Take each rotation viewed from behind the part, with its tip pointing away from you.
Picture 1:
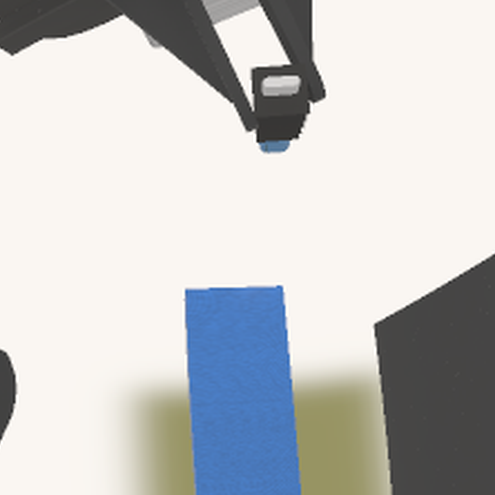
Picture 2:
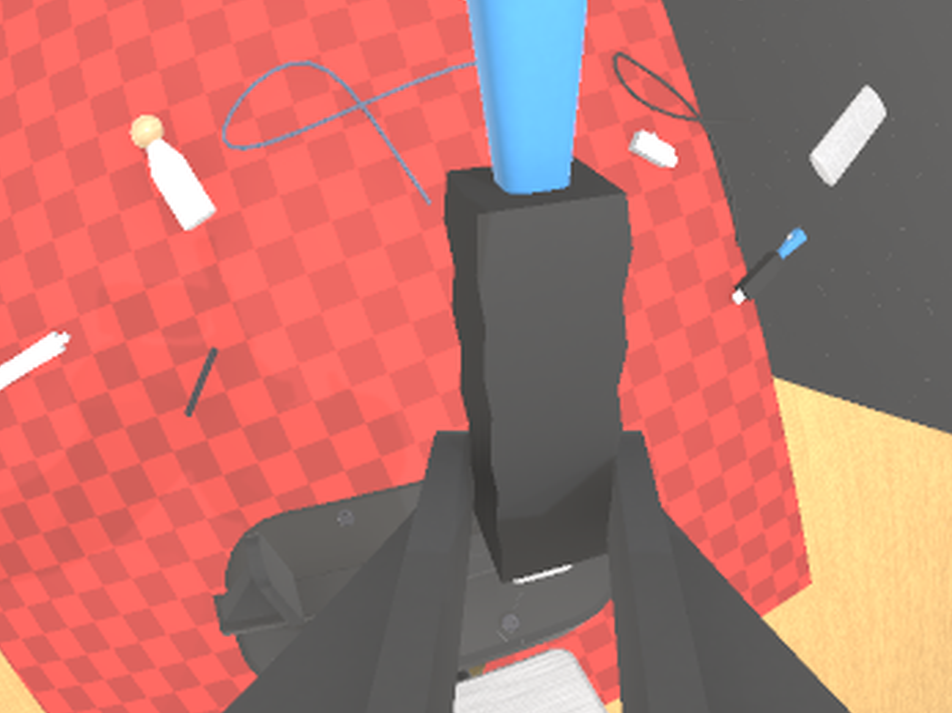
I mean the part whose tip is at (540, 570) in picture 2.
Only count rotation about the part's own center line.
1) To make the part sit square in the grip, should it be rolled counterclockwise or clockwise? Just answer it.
Clockwise
